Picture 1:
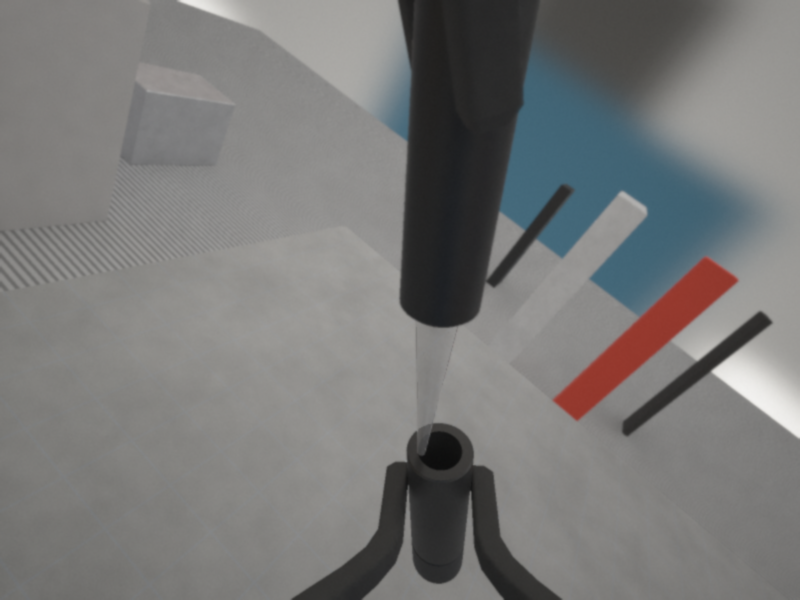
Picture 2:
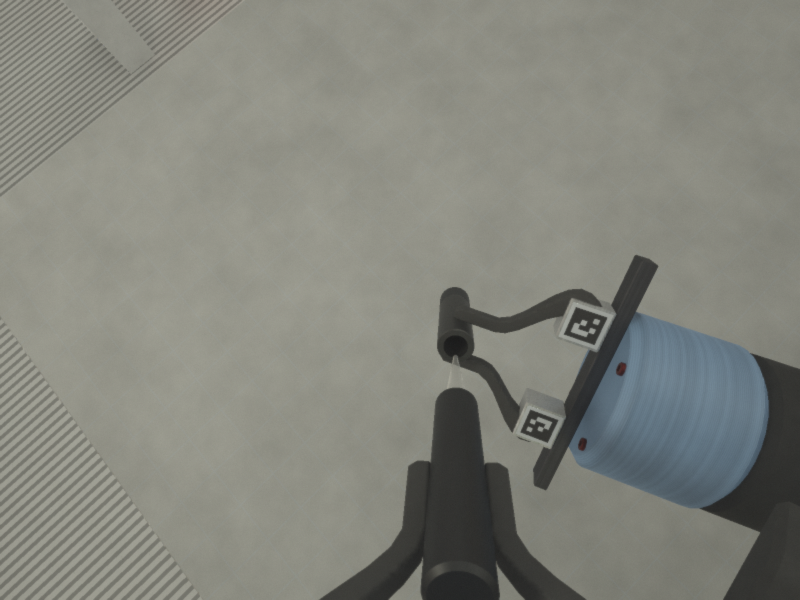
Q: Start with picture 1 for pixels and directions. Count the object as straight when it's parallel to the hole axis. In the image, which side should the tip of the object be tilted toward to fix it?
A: Right

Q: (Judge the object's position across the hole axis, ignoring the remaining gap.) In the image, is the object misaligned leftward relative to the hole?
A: Yes

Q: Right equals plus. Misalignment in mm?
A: -4 mm

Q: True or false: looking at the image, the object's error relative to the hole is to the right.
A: False

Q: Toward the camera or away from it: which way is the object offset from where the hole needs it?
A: Toward
